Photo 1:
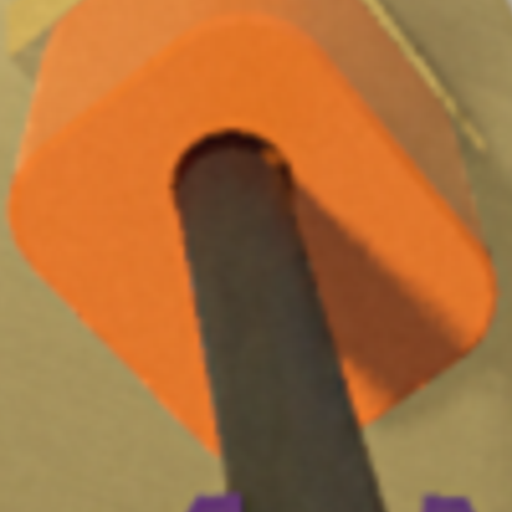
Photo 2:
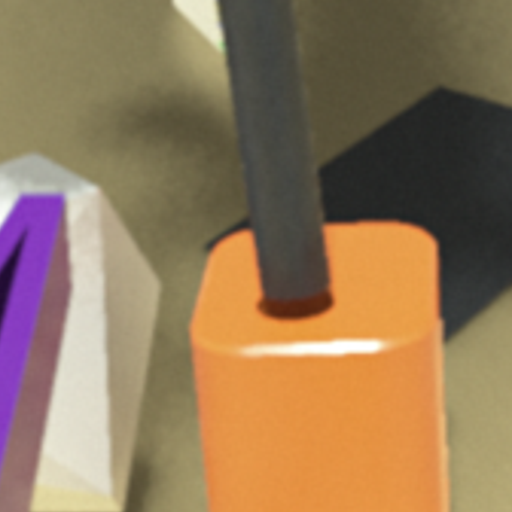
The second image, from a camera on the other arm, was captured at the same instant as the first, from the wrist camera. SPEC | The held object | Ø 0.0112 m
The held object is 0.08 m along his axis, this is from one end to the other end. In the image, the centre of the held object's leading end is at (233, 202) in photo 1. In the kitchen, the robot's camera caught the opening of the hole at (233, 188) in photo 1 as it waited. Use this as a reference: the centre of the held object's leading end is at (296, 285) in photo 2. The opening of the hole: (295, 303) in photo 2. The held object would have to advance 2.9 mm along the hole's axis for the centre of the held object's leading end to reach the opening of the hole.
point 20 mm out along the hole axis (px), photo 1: (234, 271)
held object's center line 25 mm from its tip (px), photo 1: (259, 313)
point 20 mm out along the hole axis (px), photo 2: (286, 183)
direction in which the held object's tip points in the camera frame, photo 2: [0.12, 0.95, 0.30]
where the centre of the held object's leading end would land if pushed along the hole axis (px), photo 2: (297, 302)
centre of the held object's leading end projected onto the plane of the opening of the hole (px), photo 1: (232, 191)
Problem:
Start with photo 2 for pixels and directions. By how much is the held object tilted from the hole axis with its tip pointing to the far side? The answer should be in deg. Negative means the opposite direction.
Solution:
-4
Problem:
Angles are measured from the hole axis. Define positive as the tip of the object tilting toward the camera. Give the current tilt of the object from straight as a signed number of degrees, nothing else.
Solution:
4
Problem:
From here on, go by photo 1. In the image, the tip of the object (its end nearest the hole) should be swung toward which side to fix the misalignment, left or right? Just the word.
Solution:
right
